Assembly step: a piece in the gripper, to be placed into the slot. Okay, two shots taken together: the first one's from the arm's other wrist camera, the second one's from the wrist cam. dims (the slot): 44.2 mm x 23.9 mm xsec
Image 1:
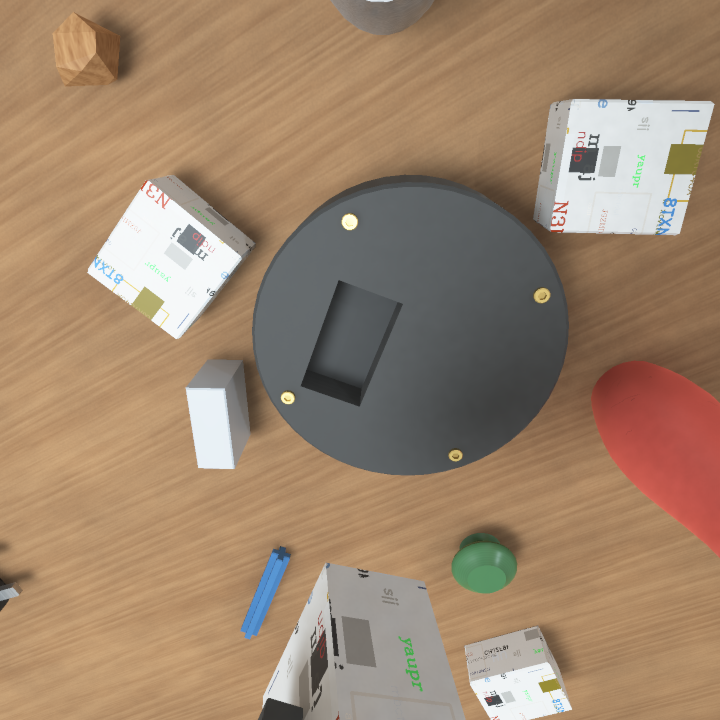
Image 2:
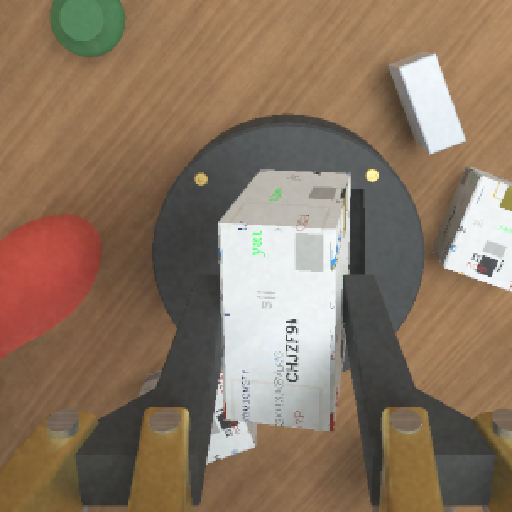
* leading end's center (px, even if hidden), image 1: [340, 637]
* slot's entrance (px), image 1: [349, 346]
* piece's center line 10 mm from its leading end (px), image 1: [344, 680]
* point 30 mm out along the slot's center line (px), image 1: [343, 384]
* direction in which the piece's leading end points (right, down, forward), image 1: [-0.13, -0.42, 0.90]
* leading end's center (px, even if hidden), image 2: [305, 250]
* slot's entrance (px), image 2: [335, 241]
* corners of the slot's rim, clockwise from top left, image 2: [306, 190], [364, 189], [364, 291], [307, 292]
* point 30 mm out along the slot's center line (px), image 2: [342, 268]
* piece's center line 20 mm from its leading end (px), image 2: [293, 285]
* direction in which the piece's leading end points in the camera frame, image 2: [0.17, -0.21, 0.96]
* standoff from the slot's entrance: 92.5 mm
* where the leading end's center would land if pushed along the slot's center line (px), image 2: [298, 173]
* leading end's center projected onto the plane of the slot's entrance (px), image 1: [360, 423]

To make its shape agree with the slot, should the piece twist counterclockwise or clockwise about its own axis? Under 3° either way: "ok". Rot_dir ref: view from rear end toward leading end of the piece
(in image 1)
ok

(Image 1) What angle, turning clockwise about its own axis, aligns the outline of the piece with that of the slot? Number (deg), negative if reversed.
-1.3

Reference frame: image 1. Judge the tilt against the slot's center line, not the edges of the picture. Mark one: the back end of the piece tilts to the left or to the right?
right

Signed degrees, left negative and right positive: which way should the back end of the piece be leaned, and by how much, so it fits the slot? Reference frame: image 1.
-10.2°

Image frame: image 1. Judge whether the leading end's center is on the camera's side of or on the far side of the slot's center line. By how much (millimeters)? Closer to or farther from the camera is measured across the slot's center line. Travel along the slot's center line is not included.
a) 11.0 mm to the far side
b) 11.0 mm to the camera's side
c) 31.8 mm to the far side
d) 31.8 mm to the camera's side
c

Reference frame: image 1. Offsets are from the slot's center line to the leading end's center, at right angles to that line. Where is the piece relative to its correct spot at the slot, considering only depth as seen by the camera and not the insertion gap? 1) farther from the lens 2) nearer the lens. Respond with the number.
1

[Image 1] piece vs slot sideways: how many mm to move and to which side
7.8 mm, left

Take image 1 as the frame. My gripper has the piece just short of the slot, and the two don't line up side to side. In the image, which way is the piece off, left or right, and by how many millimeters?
Right, 7.8 mm
